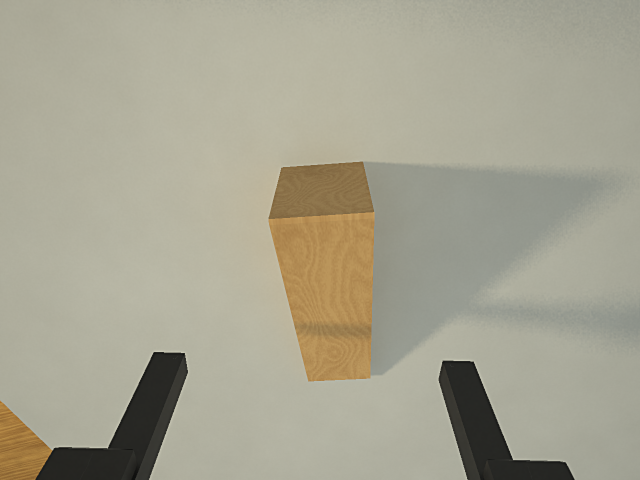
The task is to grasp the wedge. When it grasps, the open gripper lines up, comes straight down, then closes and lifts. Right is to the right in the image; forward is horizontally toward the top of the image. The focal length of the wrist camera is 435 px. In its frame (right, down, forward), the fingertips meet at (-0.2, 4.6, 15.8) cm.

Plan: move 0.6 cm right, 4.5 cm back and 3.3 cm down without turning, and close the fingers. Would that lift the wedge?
No.

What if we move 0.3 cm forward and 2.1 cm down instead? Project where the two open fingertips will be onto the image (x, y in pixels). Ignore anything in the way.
(200, 318) and (429, 325)

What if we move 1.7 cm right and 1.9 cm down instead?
(241, 328) and (471, 334)

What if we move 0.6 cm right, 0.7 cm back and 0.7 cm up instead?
(200, 391) and (457, 399)
